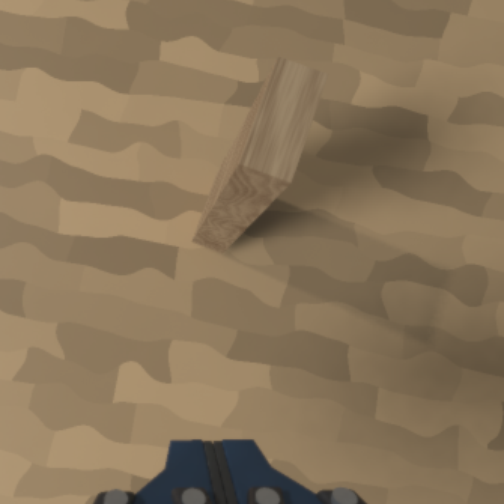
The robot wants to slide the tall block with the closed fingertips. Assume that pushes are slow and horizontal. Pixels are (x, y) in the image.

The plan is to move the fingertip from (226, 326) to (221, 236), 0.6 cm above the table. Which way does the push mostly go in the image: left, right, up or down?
up

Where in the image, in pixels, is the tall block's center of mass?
(243, 177)

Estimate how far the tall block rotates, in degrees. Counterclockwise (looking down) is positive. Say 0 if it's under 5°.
0
